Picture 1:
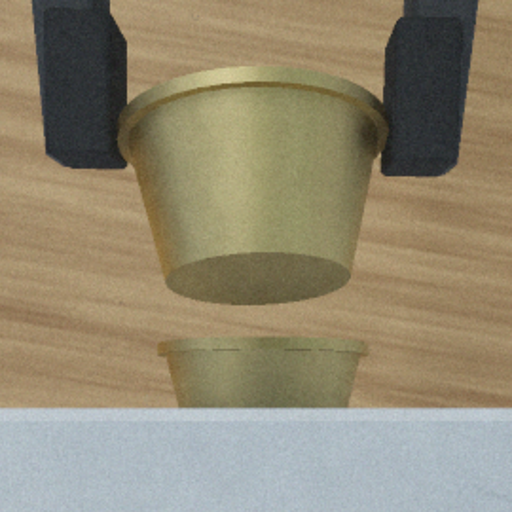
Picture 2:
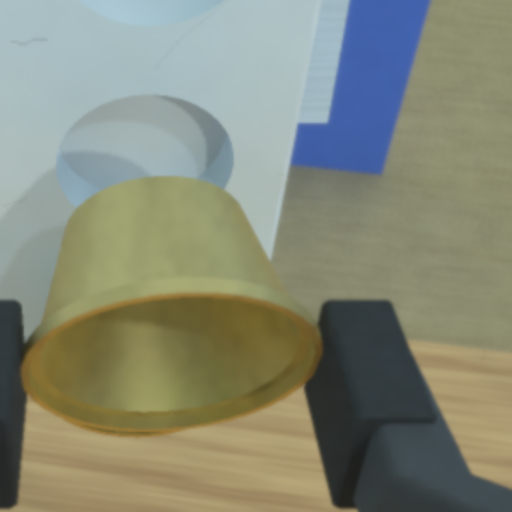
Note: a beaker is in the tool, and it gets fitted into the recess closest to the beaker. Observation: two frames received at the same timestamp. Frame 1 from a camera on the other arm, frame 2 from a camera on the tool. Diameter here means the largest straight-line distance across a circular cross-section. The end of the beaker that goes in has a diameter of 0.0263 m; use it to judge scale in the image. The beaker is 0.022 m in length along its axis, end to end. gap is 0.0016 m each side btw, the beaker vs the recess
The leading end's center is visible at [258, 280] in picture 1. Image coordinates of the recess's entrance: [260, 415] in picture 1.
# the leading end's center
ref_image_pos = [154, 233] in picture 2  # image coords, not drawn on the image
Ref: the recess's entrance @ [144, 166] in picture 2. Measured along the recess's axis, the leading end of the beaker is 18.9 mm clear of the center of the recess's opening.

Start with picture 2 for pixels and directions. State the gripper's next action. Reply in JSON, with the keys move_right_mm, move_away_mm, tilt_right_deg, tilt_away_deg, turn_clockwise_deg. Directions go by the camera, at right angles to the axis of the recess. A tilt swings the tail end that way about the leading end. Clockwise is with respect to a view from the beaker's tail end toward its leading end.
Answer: {"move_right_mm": -0.6, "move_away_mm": 3.7, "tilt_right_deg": -1, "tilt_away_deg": -9, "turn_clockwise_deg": 0}
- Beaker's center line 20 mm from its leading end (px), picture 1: [253, 143]
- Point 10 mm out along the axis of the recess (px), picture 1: [259, 346]
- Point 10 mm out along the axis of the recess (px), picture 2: [148, 208]
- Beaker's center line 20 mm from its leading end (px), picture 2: [169, 358]
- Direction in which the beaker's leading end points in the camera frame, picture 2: [-0.06, -0.77, 0.64]
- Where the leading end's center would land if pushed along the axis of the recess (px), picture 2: [146, 149]
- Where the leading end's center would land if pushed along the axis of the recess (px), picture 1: [258, 414]
